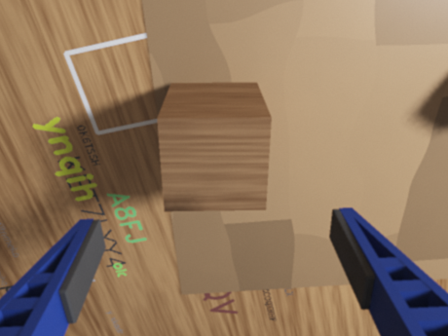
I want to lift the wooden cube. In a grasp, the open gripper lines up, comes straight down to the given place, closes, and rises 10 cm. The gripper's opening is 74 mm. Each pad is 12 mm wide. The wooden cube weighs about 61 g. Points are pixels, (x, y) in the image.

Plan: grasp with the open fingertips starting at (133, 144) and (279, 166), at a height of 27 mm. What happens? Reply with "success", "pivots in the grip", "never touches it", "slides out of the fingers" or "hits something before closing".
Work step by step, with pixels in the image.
Way in: clear.
The fingers overlap it by 20 mm from their tips.
Width at the pads: 48 mm
Once gripped, the pads press on it about 10° from head-on.
Weight: about 61 g
Center of mass: (214, 141), 7 mm horizontally from the middle of where it's gripped
The pads can hold that.
Answer: success
